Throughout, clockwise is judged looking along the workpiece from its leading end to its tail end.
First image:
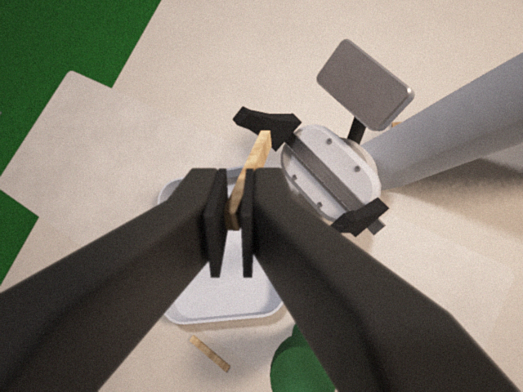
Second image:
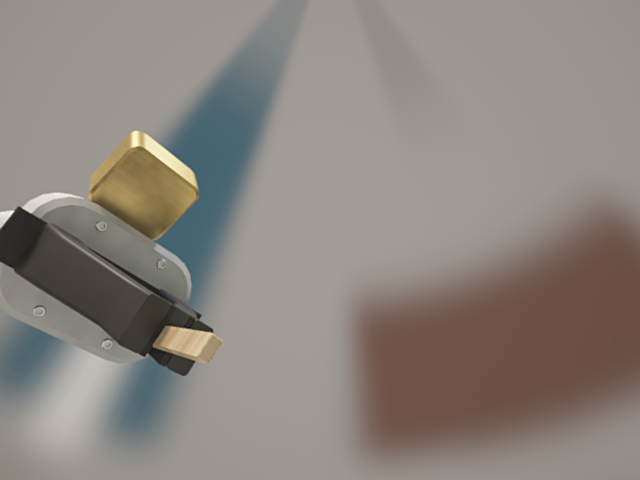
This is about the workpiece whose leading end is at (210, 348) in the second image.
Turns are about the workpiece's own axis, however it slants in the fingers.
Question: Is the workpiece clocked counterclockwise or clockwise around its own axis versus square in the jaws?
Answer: Clockwise
